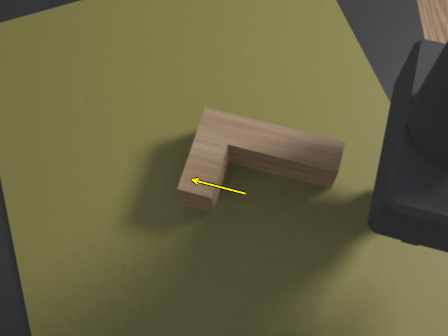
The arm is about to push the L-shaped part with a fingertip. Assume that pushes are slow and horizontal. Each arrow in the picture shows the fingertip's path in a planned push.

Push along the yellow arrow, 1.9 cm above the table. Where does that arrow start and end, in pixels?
From [245, 193] to [192, 179]

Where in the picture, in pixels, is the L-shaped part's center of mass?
[250, 155]

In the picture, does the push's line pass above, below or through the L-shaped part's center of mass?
Below it

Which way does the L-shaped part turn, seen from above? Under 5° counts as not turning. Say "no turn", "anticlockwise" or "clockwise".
clockwise
